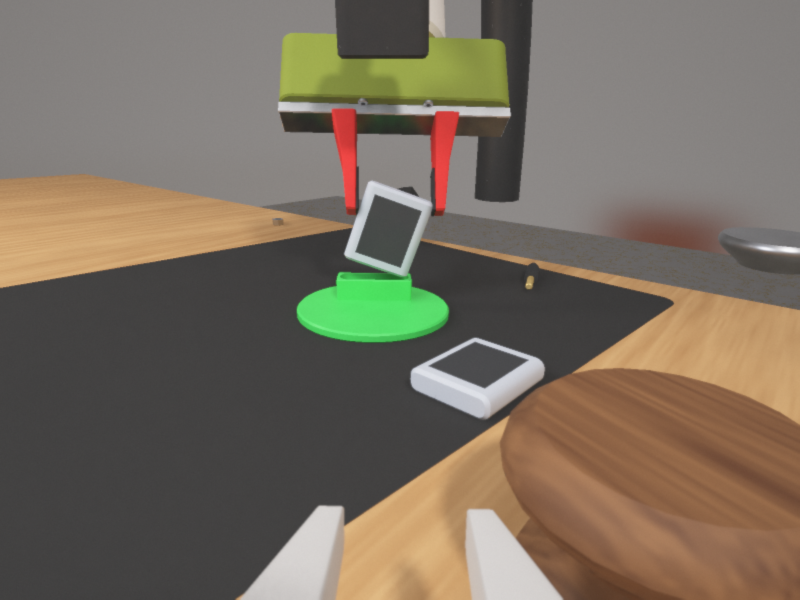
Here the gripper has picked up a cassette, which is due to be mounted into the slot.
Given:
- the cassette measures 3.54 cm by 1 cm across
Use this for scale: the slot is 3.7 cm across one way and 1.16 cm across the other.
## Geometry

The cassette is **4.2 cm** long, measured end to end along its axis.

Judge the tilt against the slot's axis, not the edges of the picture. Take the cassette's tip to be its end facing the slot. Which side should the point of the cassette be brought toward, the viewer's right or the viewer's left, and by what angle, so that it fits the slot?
The viewer's right, 18.5°
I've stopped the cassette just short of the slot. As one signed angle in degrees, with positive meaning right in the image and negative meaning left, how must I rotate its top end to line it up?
-18.5°
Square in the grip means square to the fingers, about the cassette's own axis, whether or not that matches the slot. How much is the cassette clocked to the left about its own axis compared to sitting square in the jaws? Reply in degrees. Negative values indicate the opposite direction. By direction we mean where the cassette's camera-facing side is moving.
+2.5
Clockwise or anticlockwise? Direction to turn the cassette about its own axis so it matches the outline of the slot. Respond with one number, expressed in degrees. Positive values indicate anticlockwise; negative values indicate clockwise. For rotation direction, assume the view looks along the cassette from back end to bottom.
+1.3
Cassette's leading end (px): (375,266)
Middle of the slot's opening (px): (374,276)
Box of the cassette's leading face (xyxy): [346, 255, 403, 276]
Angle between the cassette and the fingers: 38.6°
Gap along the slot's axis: 6 mm
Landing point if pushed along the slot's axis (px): (375,277)
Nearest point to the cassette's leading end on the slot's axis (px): (374,265)
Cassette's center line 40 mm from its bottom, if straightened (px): (375,190)
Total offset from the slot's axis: 2 mm
